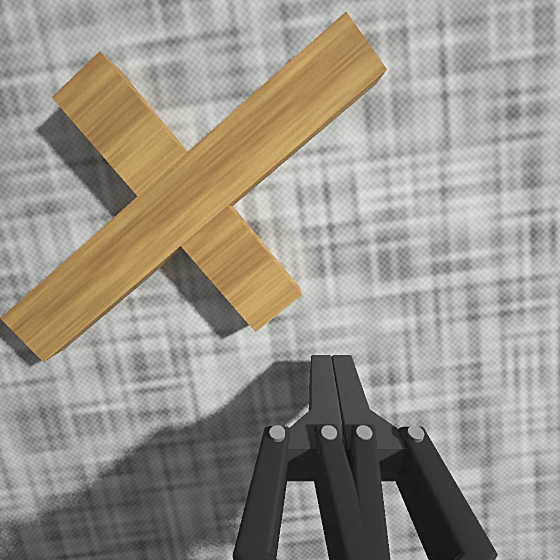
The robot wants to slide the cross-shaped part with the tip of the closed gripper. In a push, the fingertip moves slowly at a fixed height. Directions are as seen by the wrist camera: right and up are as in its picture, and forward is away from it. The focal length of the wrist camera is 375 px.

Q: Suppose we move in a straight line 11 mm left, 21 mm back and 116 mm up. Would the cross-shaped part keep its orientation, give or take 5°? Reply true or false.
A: false

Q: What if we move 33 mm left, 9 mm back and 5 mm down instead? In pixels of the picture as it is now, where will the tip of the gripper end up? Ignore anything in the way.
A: (242, 391)

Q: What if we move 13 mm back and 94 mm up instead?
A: (334, 112)

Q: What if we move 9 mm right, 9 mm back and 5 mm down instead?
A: (357, 390)

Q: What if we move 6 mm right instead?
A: (345, 371)

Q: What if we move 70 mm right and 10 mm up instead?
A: (510, 346)

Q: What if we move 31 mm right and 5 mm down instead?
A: (409, 385)
